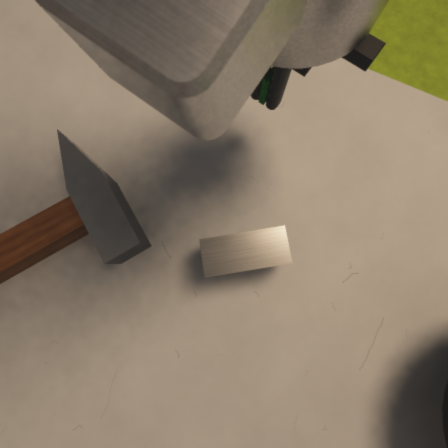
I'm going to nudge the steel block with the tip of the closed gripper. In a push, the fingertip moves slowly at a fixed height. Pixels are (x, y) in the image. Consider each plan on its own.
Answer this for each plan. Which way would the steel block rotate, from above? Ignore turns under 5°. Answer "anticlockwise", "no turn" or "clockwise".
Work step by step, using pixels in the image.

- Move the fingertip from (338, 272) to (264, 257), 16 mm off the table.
Center of mass: (243, 252)
Looking along the push, its line passes 1 mm left of the center of mass.
That leaves almost no lever to turn it.
Answer: no turn

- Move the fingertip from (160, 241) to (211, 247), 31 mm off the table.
Center of mass: (243, 252)
The line of the push goes through the center of mass.
That leaves almost no lever to turn it.
Answer: no turn

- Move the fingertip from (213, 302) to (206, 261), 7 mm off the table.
Center of mass: (243, 252)
Looking along the push, its line passes 27 mm left of the center of mass.
Pushing on the left turns it clockwise.
Answer: clockwise
